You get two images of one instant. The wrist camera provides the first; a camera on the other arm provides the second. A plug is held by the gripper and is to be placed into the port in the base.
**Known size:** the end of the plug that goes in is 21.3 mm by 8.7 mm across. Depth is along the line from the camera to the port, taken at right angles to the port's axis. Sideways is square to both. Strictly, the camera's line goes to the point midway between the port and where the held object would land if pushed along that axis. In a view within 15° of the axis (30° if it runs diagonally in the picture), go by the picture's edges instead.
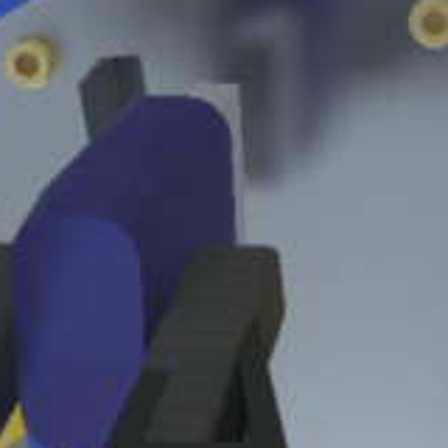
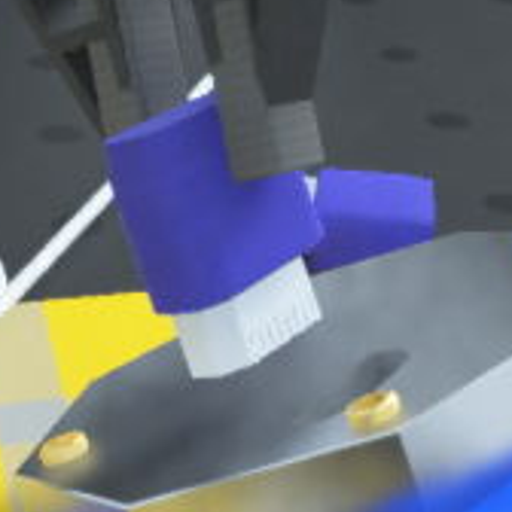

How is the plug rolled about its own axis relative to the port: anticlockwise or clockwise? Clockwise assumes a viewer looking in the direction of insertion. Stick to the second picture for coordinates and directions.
clockwise
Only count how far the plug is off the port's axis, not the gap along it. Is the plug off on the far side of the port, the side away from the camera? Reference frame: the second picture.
Yes
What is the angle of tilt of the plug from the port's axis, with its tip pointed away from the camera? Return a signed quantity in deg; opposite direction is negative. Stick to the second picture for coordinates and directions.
0
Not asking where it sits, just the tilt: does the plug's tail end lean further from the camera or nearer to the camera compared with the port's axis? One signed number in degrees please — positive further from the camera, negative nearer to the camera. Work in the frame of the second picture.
0
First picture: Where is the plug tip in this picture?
(208, 163)
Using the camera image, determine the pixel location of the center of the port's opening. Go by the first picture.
(121, 135)
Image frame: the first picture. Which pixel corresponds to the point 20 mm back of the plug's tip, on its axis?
(141, 254)
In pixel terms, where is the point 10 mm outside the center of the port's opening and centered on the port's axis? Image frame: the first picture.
(85, 173)
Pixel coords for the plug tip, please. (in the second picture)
(266, 342)
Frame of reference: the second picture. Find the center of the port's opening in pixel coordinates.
(359, 383)
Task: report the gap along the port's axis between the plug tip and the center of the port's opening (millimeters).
7
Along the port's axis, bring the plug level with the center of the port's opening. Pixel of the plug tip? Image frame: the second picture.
(282, 389)
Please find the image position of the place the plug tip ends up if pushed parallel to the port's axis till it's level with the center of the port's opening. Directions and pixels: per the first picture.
(228, 137)
